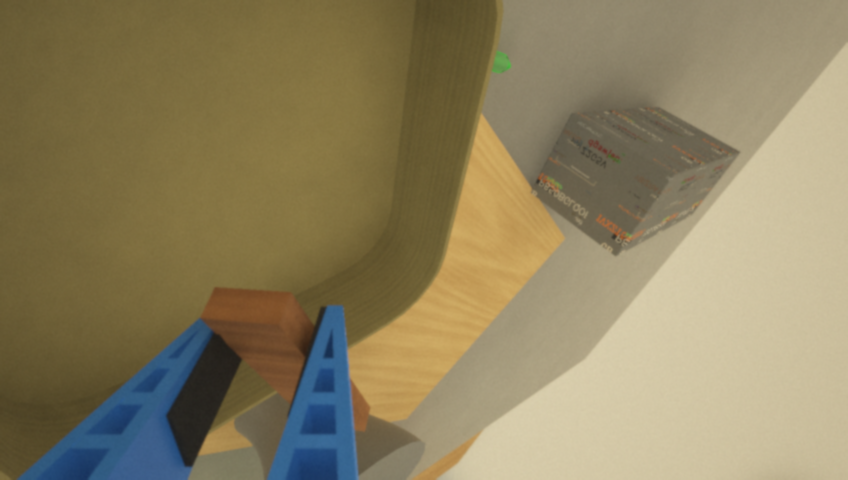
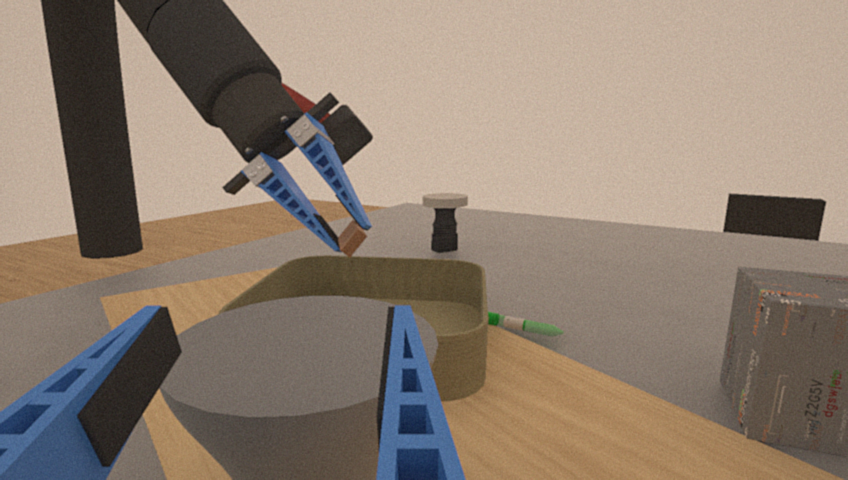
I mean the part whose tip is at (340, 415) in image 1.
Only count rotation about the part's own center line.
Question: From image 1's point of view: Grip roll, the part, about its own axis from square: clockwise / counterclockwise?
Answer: Clockwise
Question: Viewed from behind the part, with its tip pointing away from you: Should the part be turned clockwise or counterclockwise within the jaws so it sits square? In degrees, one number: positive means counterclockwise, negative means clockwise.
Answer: 9
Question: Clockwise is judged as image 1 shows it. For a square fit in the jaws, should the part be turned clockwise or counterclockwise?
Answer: Counterclockwise
